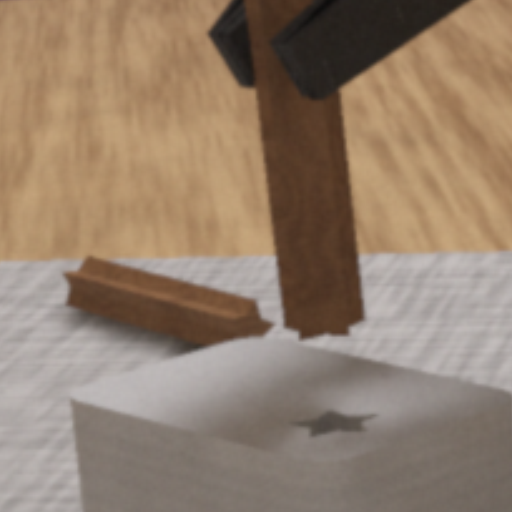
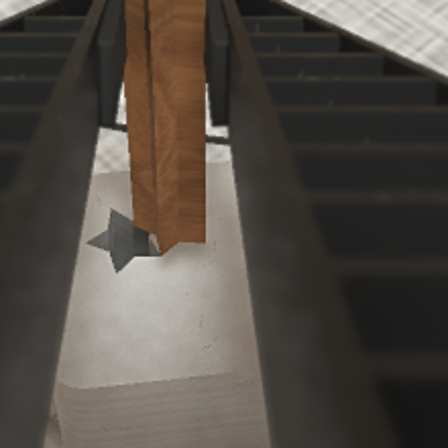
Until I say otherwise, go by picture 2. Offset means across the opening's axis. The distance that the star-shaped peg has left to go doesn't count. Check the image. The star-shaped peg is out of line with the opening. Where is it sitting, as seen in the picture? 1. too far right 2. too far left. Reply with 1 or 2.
1
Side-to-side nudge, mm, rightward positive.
-9 mm
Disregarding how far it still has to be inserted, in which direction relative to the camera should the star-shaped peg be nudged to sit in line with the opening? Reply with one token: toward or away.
away
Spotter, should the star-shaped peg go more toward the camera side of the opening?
No
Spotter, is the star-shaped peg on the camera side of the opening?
Yes
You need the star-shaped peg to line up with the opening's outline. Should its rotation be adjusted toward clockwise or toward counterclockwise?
It should be adjusted toward counterclockwise.
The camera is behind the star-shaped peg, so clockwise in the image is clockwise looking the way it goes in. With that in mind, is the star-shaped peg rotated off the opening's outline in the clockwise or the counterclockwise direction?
It's rotated off in the clockwise direction.
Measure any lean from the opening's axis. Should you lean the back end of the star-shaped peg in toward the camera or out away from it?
toward
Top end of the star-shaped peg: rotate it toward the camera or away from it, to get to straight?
Toward
